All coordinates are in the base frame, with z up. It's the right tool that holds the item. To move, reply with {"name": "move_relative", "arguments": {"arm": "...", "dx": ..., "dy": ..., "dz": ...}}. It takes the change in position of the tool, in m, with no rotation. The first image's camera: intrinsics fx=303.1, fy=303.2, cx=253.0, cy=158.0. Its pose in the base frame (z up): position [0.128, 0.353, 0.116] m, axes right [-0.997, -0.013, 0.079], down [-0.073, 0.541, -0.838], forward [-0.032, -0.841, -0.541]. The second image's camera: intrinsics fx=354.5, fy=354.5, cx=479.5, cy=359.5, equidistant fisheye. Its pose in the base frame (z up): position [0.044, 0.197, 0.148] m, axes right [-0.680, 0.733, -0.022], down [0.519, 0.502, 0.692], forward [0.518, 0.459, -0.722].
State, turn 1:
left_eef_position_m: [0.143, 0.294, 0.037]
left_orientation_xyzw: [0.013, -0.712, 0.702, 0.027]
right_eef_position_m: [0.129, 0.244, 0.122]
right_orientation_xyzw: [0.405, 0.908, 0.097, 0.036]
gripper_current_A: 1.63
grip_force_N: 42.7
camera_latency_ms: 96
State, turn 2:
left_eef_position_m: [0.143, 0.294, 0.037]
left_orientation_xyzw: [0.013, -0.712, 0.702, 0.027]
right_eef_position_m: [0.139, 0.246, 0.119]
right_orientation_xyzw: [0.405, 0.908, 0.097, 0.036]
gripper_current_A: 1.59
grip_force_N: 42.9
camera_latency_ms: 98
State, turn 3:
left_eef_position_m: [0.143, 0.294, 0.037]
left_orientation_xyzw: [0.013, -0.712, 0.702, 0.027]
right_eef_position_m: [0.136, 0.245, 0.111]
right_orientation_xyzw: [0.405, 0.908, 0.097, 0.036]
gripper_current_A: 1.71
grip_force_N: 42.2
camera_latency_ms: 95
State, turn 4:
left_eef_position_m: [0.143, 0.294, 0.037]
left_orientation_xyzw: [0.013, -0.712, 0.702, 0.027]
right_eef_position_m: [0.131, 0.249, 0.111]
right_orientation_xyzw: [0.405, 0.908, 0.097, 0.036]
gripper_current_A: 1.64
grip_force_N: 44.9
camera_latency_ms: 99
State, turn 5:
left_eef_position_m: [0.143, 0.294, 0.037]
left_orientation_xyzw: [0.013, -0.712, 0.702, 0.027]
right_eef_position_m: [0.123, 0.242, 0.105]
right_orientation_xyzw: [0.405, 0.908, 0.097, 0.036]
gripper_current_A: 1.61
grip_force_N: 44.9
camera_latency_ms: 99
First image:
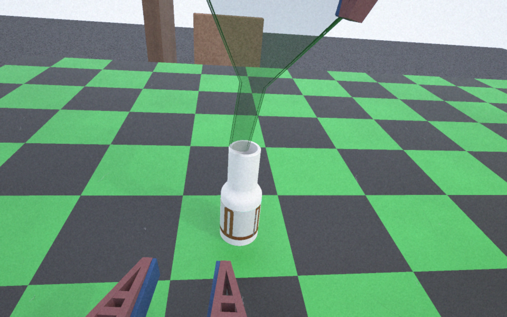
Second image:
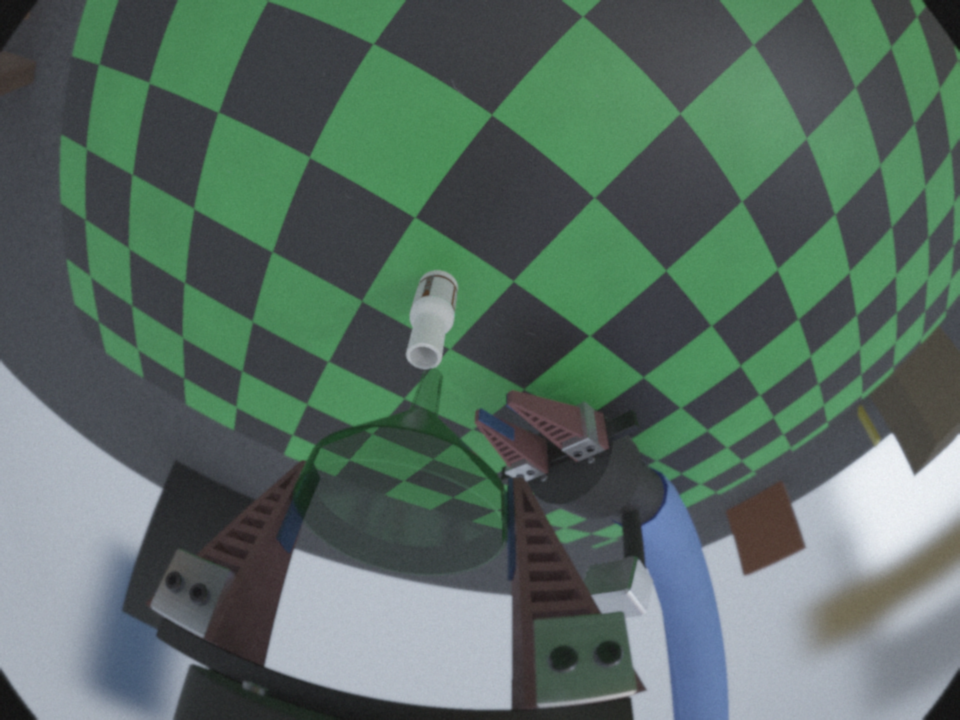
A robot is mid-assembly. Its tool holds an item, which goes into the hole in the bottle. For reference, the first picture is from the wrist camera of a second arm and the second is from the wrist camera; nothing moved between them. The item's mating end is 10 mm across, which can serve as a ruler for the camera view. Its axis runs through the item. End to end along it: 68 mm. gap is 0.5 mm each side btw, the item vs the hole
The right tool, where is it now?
[0.123, 0.242, 0.105]
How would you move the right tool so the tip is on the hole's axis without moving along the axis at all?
{"name": "move_relative", "arguments": {"arm": "right", "dx": -0.002, "dy": -0.007, "dz": 0.000}}
